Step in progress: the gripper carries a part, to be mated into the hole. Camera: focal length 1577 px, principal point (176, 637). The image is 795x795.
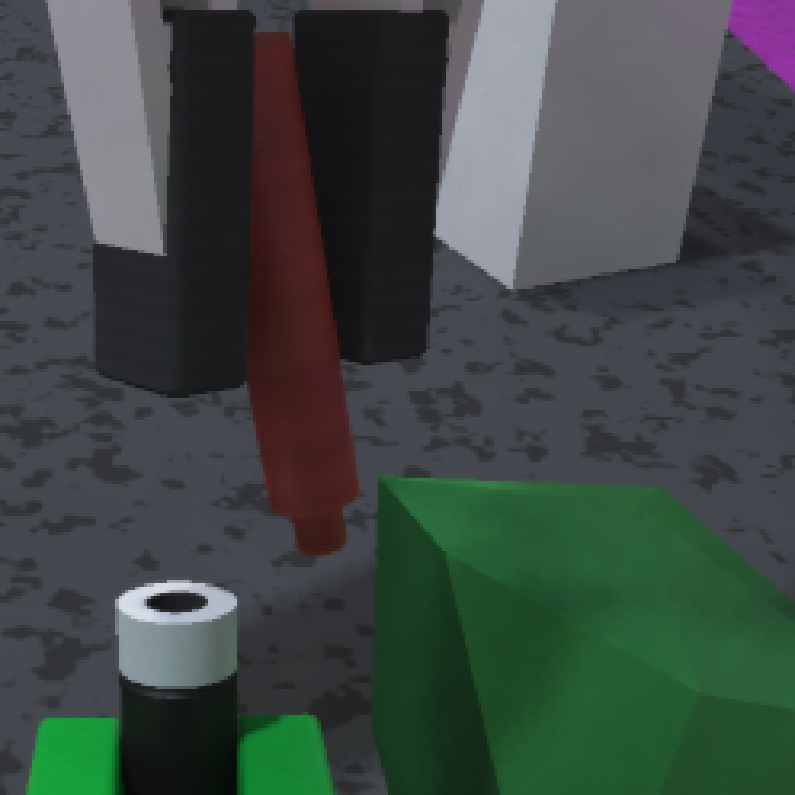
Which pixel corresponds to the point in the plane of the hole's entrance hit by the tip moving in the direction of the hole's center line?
(322, 562)

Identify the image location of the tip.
(322, 544)

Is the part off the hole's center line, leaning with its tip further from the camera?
yes

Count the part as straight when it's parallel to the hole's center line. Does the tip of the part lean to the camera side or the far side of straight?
It leans to the far side, by 8°.

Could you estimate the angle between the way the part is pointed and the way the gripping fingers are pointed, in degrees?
14

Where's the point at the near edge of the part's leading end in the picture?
(324, 555)

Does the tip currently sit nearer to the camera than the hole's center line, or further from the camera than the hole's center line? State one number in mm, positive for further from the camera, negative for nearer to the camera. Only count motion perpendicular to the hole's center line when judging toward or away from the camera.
10.7

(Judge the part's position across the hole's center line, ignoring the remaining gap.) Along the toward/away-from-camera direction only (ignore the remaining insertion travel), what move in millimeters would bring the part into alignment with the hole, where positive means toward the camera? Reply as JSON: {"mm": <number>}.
{"mm": 10.7}

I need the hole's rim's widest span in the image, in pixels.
62

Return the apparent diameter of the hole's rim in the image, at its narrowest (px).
21

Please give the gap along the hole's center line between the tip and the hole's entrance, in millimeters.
1.8

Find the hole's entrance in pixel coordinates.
(176, 602)

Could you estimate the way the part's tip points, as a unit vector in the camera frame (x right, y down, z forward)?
[0.20, 0.85, 0.48]

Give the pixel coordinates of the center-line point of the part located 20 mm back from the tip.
(287, 338)
